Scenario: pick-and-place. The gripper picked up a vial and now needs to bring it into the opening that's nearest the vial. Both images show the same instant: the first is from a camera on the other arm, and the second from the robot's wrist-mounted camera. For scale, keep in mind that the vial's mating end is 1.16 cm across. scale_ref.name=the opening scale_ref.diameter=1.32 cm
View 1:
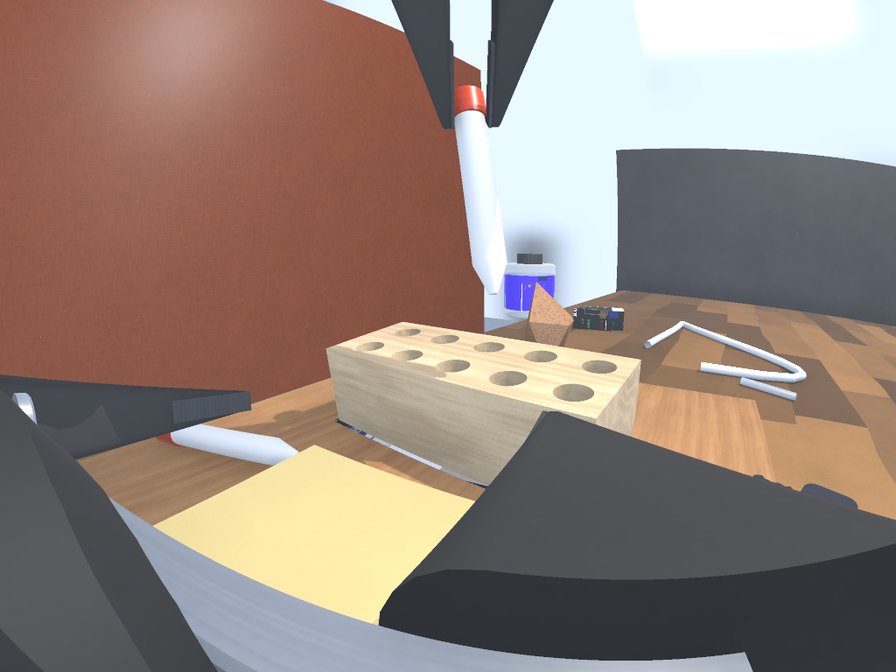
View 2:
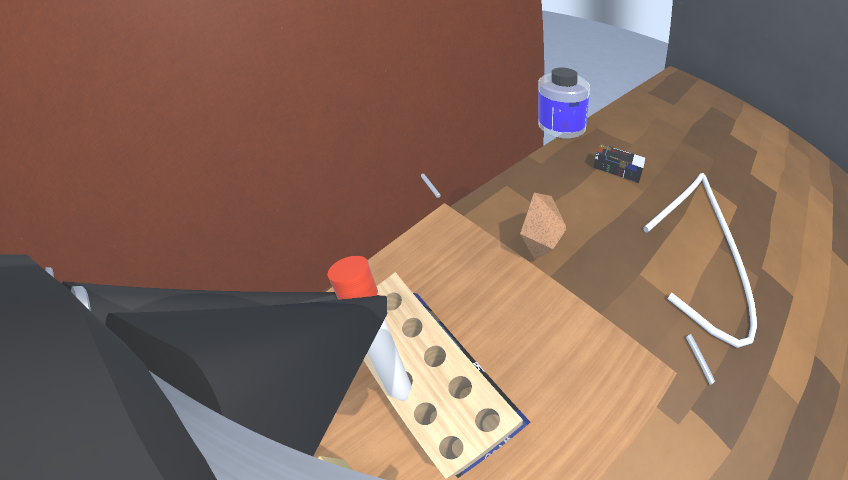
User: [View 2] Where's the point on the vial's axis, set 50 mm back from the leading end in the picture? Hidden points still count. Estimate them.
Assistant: (373, 331)
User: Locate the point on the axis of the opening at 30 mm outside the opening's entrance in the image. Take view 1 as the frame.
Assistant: (505, 291)
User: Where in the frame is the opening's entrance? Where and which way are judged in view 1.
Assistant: (507, 378)
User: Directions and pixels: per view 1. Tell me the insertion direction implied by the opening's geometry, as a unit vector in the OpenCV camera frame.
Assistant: [0.07, 0.95, 0.29]
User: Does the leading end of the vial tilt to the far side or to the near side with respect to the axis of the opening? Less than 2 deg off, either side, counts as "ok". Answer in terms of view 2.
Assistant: Near side
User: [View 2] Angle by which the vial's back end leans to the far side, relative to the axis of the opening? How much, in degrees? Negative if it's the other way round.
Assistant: 5.9
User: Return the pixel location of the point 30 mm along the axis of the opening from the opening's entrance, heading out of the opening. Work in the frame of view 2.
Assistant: (408, 406)
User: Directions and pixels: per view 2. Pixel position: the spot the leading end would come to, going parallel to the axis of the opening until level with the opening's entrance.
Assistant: (421, 406)
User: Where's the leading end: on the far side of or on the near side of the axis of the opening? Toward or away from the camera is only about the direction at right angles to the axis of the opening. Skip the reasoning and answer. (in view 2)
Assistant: Far side
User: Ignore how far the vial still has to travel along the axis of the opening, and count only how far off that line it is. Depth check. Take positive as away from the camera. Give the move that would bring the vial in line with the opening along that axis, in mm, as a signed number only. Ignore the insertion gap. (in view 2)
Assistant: -4.0
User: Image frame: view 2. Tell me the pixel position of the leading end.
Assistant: (404, 398)
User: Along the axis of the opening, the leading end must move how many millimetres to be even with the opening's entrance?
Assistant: 28.7 mm
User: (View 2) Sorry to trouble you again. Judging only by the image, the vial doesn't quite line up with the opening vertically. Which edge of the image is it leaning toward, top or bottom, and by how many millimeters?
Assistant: Top, 2.7 mm
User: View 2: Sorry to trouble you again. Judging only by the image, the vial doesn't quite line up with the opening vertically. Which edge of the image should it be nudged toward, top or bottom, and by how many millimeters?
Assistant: Bottom, 2.7 mm
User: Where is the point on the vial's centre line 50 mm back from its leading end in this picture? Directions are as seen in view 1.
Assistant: (475, 159)
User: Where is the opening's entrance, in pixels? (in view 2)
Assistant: (425, 413)
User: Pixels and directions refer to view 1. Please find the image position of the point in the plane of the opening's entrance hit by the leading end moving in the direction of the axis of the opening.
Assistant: (496, 375)
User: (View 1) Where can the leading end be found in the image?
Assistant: (493, 294)
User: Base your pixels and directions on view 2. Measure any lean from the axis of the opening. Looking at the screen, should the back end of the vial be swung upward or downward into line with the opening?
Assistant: downward
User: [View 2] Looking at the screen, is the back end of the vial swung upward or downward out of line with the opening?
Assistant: upward
